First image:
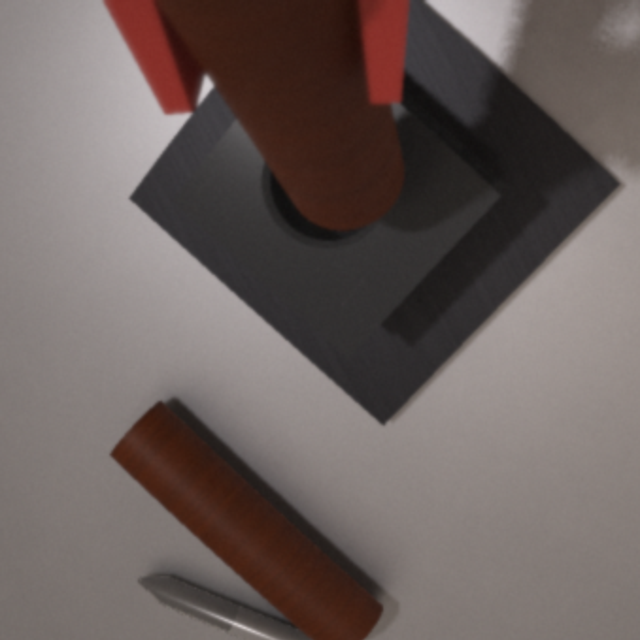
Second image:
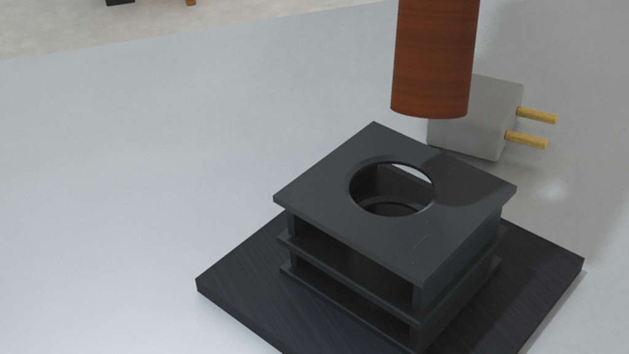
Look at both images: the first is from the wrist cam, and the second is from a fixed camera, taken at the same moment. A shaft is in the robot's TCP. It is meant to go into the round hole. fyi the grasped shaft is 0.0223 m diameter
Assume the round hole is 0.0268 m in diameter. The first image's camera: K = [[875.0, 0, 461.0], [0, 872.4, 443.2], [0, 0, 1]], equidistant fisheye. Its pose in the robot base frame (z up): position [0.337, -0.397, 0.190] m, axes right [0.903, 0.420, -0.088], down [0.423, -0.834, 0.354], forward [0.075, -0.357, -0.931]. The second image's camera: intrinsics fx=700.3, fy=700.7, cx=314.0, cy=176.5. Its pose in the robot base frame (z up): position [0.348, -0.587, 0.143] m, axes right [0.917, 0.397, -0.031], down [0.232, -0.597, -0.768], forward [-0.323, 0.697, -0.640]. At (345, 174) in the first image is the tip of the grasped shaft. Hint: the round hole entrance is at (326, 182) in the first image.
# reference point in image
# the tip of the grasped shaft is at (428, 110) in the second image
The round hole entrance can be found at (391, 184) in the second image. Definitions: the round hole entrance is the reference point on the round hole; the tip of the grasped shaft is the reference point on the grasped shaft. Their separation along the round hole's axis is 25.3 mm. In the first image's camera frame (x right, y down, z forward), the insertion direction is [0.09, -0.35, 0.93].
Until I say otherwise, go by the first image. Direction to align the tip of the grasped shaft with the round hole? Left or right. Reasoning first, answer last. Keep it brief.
Leading end at (345, 174), round hole at (326, 182)
Gap along the axis ≈ 25.3 mm
Pushed straight in, it lands at (370, 167)
Its miss has a component of 44.8 px right
Scale that way ≈ 4.48 px/mm
Offset = 44.8 / 4.48 = 10.0 mm
Answer: Left

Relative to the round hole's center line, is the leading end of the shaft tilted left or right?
Left

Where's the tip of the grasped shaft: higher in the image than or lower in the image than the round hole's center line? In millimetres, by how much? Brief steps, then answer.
Leading end at (345, 174), round hole at (326, 182)
Gap along the axis ≈ 25.3 mm
Pushed straight in, it lands at (370, 167)
Its miss has a component of 13.6 px up in the image
Scale that way ≈ 4.5 px/mm
Offset = 13.6 / 4.5 = 3.0 mm
Answer: 3.0 mm higher

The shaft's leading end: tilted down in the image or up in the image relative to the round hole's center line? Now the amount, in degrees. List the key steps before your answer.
Leading end at (345, 174)
50 mm back along its center line: (298, 63)
If it were straight, that would be at (265, 196)
The difference has a component of 131.5 px up in the image
At about 7.27 px/mm, that's 131.5 / 7.27 = 18.1 mm
Its back end leans asin(18.1 / 50) = 21° that way, so its leading end points down in the image
Answer: 21° down
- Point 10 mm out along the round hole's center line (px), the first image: (314, 185)
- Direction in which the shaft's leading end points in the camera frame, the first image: [0.00, 0.01, 1.00]
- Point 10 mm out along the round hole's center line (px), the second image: (393, 159)
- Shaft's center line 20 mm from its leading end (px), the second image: (435, 40)
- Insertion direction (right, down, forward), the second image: [0.03, 0.77, 0.64]
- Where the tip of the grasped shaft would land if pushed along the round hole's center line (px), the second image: (422, 176)
